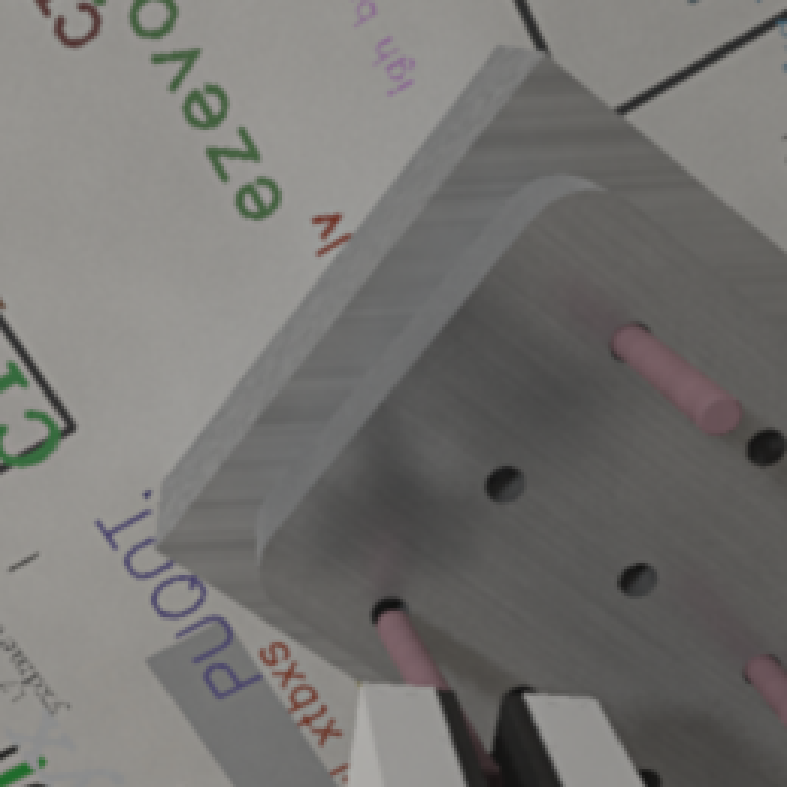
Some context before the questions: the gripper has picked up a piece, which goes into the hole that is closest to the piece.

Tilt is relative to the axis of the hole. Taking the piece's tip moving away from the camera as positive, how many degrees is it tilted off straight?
-3.3°

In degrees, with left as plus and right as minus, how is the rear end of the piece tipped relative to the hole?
-7.6°

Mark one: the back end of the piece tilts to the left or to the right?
right
